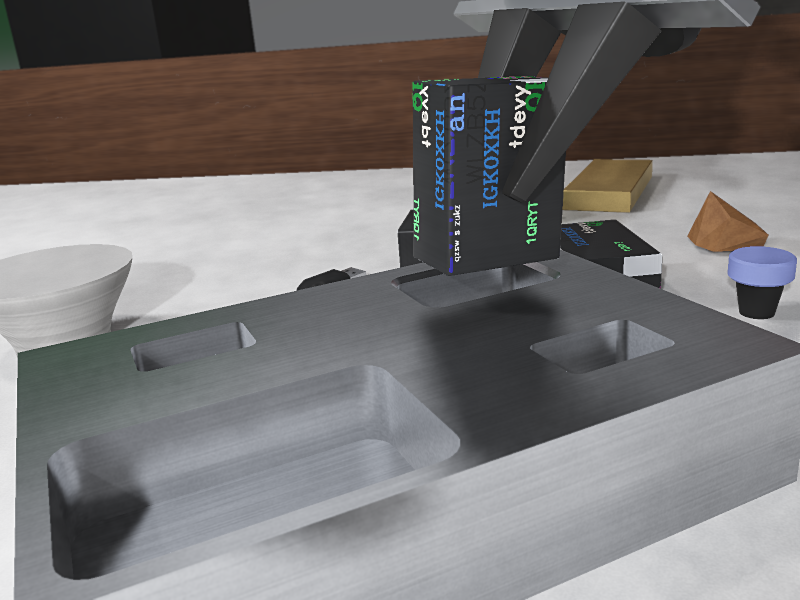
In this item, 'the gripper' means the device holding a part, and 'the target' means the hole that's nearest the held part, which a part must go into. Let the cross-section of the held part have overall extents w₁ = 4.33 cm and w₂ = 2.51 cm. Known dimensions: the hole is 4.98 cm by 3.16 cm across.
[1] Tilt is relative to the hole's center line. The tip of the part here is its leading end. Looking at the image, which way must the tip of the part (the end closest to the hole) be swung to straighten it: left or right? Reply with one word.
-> right
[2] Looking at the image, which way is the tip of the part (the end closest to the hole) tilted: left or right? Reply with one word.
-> left
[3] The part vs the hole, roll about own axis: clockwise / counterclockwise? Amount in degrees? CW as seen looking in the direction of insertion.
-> 0°
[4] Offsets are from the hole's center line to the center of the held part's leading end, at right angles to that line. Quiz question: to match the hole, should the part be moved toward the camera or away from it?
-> Away from it
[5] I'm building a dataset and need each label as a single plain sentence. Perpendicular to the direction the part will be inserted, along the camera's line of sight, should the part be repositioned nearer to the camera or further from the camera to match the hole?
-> It should be repositioned further from the camera.
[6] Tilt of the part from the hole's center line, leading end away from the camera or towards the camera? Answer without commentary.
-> towards
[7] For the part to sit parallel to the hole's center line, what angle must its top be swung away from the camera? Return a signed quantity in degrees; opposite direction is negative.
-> -2
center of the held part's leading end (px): x=486, y=257
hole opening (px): x=475, y=278
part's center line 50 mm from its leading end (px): x=490, y=104
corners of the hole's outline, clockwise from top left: x=392, y=280, x=510, y=253, x=560, y=275, x=433, y=307
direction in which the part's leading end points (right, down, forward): [0.01, 0.94, 0.34]
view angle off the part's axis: 74°
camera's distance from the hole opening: 26.7 cm
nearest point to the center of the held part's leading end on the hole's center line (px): x=473, y=250
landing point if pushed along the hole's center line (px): x=487, y=285
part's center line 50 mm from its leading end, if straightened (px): x=480, y=105
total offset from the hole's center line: 9.1 mm
